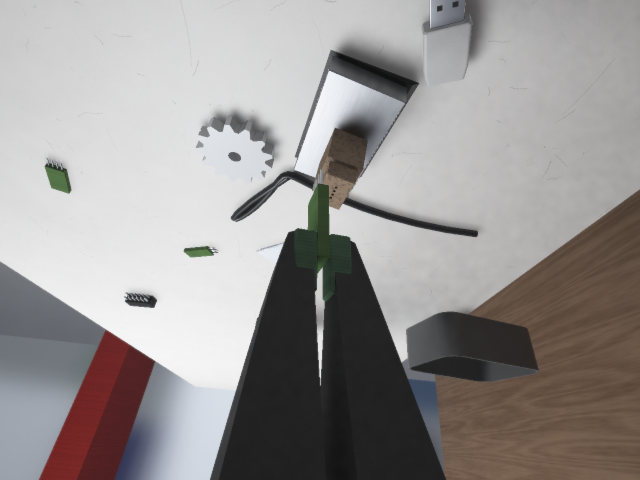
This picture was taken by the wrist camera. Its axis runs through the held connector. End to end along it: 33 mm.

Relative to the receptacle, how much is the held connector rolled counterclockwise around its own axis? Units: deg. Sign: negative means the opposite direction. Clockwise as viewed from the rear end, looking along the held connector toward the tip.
0
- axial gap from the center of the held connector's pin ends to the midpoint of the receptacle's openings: 25.4 mm
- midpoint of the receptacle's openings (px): (333, 192)
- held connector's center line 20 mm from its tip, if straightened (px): (305, 224)
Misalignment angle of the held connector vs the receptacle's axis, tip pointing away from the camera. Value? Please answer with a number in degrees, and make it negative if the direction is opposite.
-3
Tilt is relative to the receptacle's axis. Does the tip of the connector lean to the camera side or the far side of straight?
It leans to the camera side, by 3°.
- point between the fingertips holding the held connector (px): (320, 238)
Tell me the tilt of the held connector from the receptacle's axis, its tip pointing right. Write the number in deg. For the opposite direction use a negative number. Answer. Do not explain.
-11
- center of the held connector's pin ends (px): (318, 177)
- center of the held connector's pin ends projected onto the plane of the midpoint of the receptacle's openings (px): (330, 131)
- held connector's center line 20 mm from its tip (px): (317, 227)
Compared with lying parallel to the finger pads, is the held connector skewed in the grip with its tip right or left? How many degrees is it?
0°
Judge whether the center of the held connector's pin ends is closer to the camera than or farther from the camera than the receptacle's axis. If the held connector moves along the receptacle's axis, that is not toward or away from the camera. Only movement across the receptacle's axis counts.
closer
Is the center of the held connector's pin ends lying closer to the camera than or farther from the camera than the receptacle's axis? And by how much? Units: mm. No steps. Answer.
33.3 mm closer
